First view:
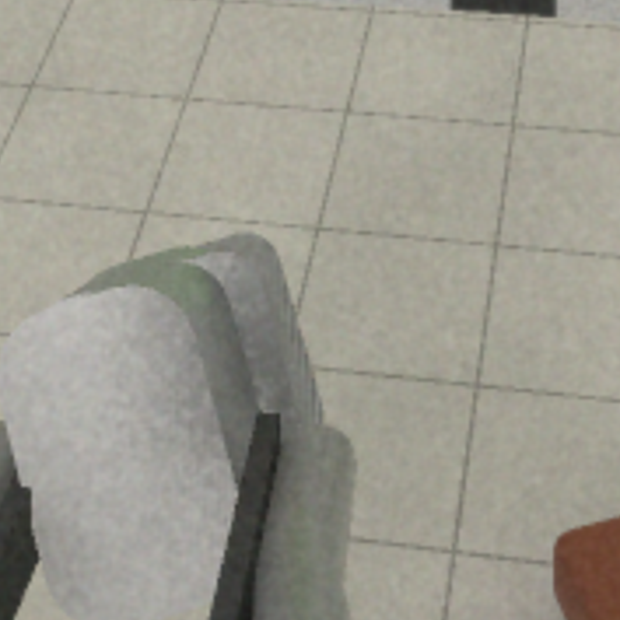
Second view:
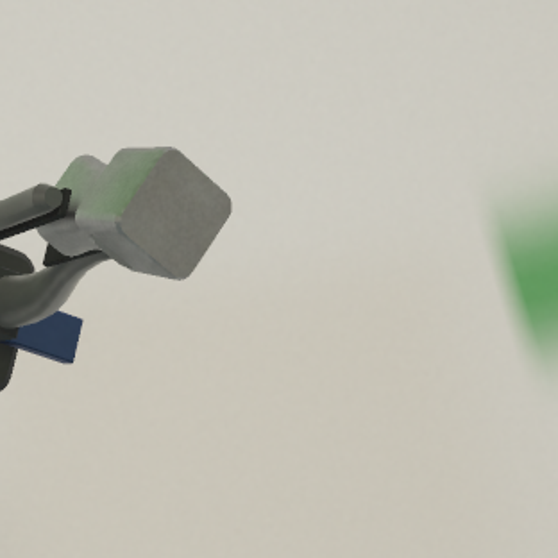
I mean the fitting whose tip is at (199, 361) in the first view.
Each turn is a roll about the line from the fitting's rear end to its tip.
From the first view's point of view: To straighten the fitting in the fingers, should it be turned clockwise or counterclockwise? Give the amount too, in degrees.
clockwise, 16.6 deg
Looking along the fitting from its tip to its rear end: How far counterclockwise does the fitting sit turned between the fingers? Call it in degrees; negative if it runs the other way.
-16.6
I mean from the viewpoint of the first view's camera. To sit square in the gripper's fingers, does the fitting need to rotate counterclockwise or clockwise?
clockwise
